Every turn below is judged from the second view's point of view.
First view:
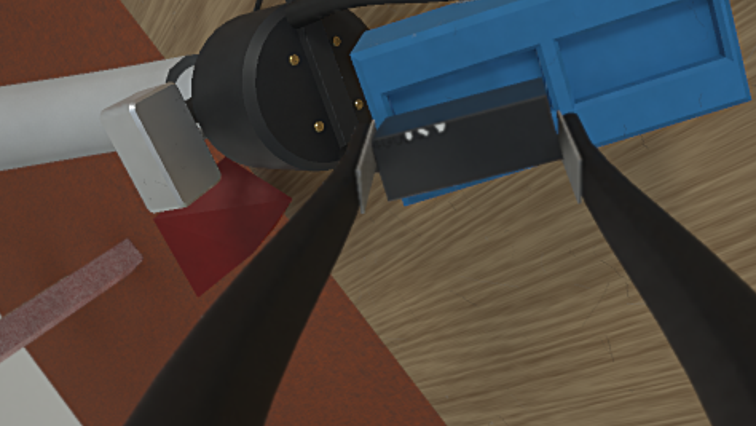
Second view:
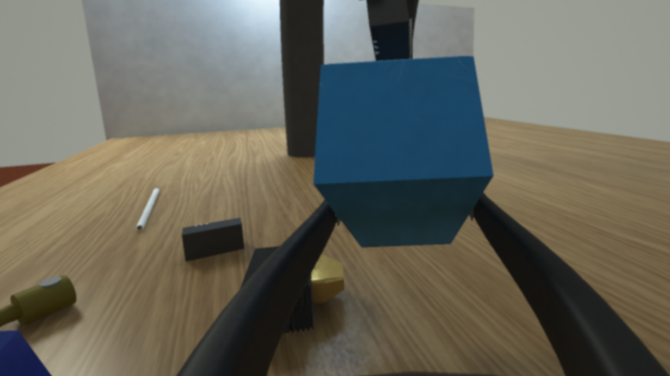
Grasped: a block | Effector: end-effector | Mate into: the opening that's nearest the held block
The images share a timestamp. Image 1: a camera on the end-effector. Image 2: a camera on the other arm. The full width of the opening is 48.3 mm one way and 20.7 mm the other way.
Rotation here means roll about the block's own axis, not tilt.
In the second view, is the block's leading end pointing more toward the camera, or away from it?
Toward

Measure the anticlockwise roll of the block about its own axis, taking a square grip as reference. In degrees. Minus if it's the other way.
-13

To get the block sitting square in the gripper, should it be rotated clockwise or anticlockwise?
Anticlockwise
